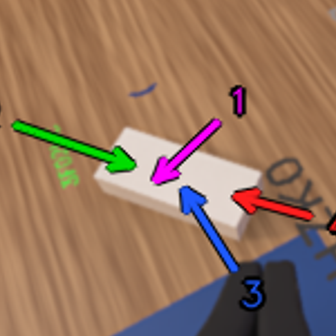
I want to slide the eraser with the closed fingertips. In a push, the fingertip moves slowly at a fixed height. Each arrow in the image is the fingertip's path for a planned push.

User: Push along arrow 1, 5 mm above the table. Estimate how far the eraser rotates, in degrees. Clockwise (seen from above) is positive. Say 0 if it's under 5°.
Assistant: -22
